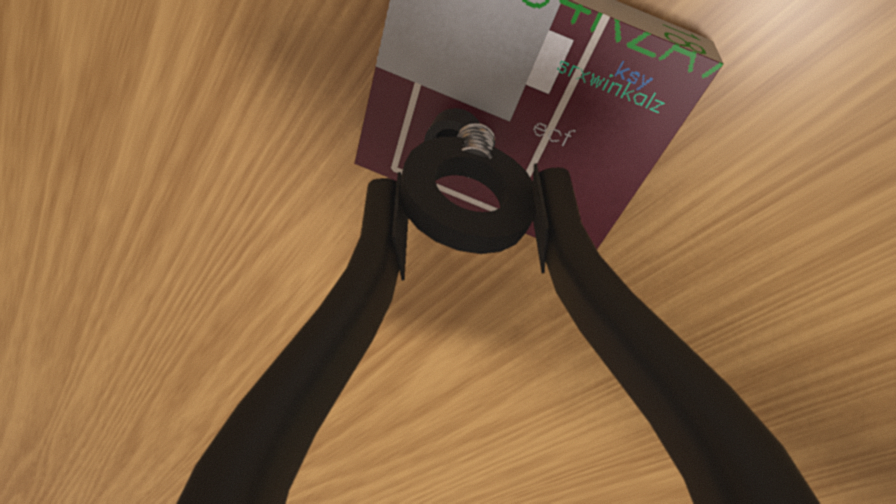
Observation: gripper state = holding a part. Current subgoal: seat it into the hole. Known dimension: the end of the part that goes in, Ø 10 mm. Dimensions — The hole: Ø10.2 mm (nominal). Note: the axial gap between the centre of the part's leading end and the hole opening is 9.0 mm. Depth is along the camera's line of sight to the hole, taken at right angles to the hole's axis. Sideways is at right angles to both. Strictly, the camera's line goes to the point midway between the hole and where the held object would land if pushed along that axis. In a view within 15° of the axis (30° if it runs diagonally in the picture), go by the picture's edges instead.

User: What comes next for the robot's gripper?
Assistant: Swing the part's rear end 9.8° to the left and 6.4° toward the viewer, pivoting on its tip. Move the part 5.3 mm to the left and 10.5 mm away from the viewer. Then push it straight in.
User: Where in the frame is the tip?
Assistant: [476, 138]
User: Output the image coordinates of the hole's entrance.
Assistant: [450, 146]
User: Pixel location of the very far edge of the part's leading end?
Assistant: [469, 152]
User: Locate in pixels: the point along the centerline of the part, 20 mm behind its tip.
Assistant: [468, 190]
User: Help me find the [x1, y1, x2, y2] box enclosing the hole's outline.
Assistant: [433, 129, 468, 162]
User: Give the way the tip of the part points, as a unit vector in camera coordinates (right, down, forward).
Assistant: [0.12, -0.74, 0.66]
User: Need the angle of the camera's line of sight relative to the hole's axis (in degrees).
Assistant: 30.0
